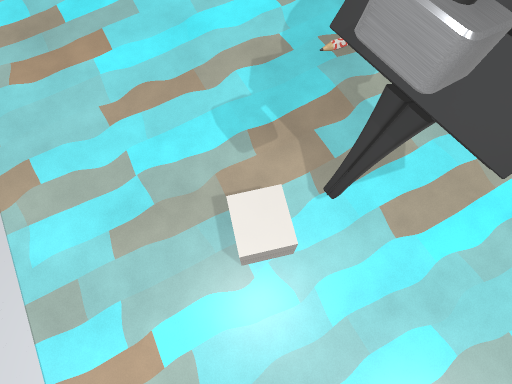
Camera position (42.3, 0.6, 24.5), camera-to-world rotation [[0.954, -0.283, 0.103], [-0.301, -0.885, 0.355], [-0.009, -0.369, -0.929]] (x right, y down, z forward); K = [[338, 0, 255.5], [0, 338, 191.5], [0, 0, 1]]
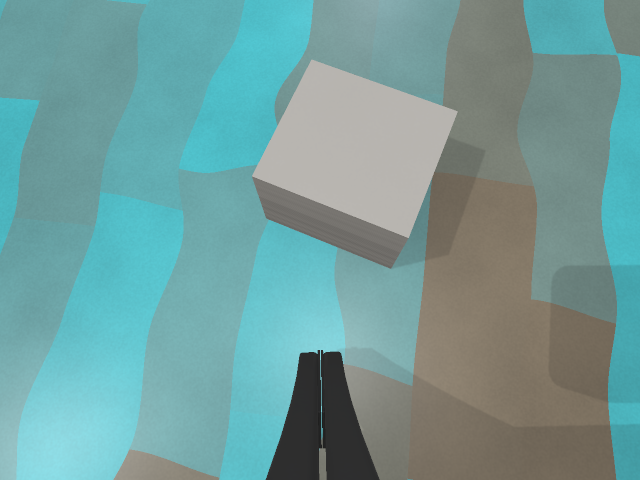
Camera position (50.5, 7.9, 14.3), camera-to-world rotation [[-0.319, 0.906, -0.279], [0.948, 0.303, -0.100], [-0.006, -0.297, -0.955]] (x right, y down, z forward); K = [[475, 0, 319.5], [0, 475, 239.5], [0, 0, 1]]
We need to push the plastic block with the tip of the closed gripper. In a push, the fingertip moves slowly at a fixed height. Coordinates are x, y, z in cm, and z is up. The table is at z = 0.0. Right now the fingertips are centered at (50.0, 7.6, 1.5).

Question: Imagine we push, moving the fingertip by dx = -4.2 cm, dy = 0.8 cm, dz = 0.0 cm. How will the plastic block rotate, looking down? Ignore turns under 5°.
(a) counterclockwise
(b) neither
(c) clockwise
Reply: a
